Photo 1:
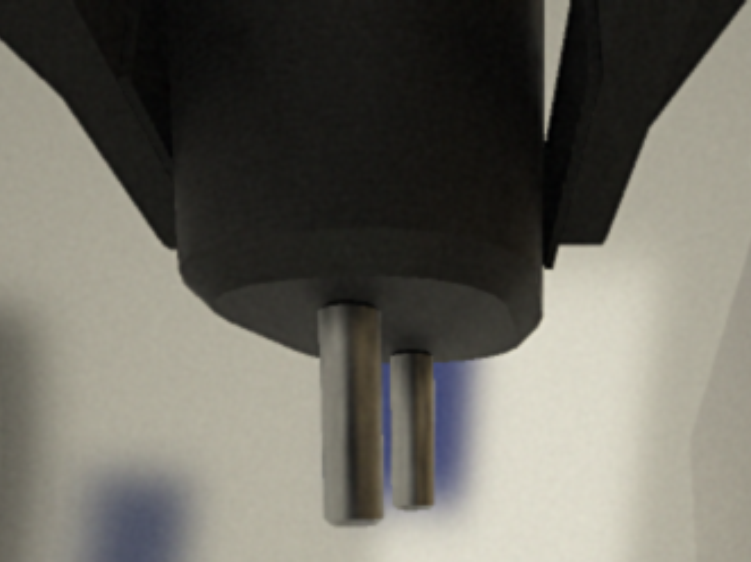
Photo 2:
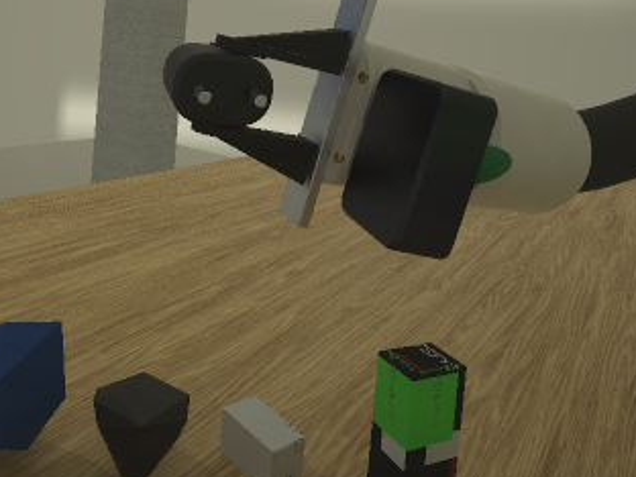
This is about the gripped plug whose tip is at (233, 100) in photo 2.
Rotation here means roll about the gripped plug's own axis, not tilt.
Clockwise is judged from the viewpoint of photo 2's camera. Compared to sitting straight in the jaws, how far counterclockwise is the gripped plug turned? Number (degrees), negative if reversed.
10
